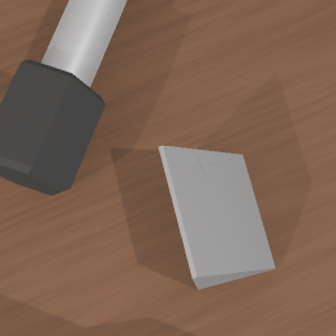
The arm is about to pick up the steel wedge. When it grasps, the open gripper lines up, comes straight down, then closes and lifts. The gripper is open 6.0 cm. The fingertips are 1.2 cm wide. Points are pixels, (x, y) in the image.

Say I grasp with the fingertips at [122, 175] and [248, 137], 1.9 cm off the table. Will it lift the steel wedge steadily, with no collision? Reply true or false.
false
